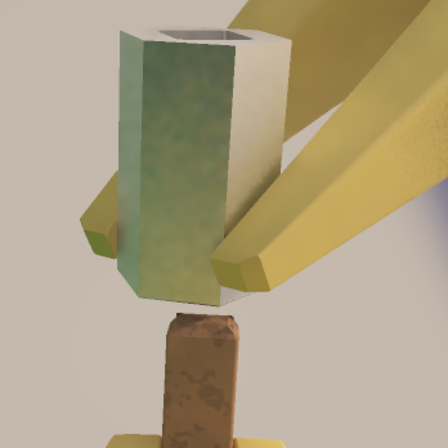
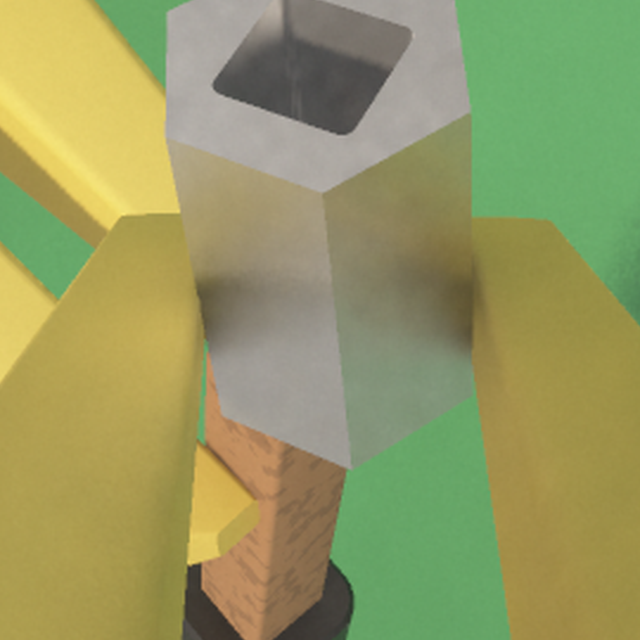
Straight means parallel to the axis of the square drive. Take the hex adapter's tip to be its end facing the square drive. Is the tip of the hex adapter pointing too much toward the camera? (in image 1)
No
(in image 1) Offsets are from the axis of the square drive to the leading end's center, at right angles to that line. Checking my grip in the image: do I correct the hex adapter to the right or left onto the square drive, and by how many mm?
Right, 1.8 mm
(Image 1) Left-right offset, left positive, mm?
1.8 mm
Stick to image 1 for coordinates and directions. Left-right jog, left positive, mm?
-1.8 mm
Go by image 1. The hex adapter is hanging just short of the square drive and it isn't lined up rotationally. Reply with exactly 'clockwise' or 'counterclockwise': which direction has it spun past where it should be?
counterclockwise
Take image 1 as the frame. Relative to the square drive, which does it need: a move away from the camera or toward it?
toward
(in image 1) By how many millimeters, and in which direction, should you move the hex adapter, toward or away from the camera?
3.9 mm toward the camera
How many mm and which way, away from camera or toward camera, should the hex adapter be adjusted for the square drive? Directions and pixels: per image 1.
3.9 mm toward the camera.
